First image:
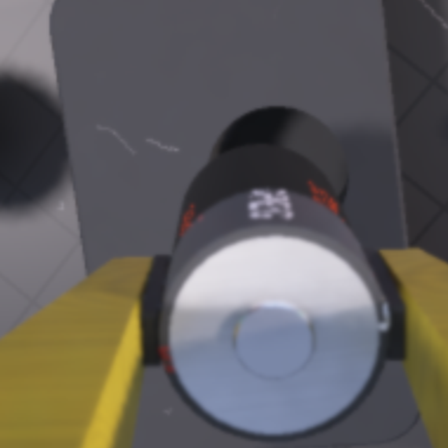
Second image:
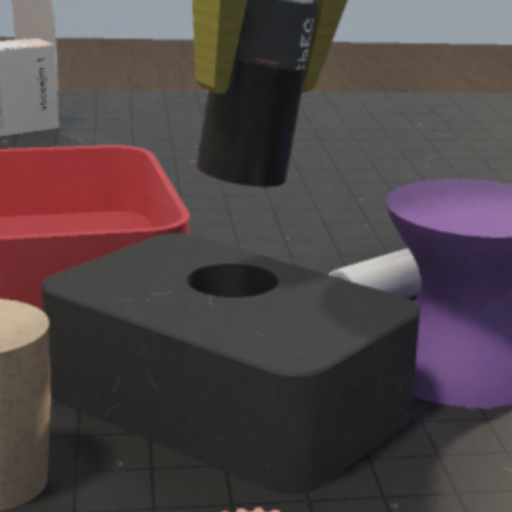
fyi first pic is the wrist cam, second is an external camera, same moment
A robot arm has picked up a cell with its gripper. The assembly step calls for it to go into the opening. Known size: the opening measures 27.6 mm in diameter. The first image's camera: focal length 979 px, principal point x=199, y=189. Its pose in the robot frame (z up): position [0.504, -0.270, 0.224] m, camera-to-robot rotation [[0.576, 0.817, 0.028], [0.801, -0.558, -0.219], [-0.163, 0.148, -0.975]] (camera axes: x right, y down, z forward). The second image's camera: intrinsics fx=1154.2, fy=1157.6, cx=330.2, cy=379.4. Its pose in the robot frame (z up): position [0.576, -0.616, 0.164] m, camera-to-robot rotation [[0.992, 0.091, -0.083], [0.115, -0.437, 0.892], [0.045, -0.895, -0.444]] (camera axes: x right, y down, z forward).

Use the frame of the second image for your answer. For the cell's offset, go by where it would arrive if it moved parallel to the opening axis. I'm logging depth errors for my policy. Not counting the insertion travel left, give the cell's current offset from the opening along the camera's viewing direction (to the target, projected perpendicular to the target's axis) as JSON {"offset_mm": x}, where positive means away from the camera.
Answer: {"offset_mm": -2.0}

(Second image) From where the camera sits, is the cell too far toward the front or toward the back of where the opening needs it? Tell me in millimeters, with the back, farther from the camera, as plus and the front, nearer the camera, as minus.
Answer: -2.0 mm

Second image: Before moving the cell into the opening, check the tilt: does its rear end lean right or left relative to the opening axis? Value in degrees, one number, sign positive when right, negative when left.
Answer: 8.5

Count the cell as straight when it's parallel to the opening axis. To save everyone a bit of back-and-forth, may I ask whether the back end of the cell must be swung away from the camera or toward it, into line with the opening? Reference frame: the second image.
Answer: Toward

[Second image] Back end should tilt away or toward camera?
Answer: toward
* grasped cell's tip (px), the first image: x=260, y=222
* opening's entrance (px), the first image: x=277, y=177
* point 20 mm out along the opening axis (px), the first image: x=267, y=192
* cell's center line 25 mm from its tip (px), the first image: x=265, y=269
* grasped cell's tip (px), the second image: x=241, y=173
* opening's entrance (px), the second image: x=232, y=280
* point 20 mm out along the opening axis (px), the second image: x=233, y=215
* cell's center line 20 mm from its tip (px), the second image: x=252, y=104
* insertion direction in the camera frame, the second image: [-0.05, 0.89, 0.44]
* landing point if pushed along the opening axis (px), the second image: x=239, y=282
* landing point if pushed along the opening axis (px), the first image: x=277, y=191

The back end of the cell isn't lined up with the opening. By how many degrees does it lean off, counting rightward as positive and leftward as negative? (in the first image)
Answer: +7.7°

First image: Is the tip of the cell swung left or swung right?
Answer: It's swung left.
